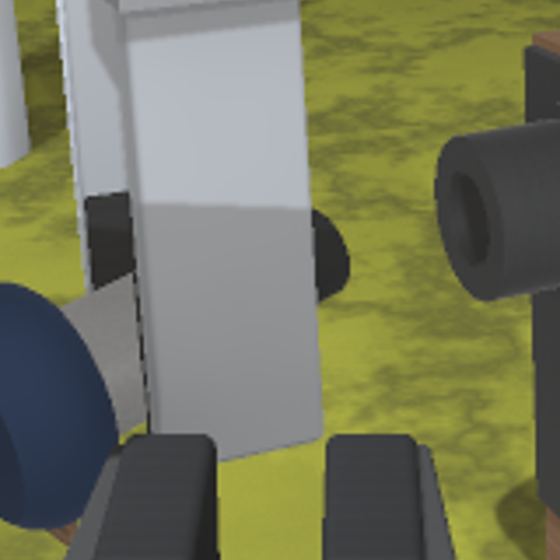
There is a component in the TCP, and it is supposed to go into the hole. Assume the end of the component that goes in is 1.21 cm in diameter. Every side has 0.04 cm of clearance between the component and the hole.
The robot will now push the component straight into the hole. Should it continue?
Not yet. Tilt the component's rear end 14° toward the top of the picture and 15° to the far side, pivoting on its leading end. Shift the component 3.8 mm to the far side. Then slide it straight in.
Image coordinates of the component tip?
(321, 248)
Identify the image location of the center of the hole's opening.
(467, 219)
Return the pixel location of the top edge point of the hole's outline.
(458, 173)
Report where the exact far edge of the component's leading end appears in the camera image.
(300, 255)
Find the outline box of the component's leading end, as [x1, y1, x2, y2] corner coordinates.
[293, 207, 350, 288]
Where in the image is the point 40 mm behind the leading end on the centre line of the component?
(57, 384)
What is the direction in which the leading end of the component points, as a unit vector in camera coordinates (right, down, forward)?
[0.75, -0.33, 0.58]
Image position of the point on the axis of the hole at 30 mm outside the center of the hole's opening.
(260, 259)
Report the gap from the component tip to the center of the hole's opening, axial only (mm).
22.6 mm
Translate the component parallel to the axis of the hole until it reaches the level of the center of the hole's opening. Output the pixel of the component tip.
(478, 218)
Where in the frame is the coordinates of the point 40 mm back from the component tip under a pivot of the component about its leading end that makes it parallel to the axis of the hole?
(12, 307)
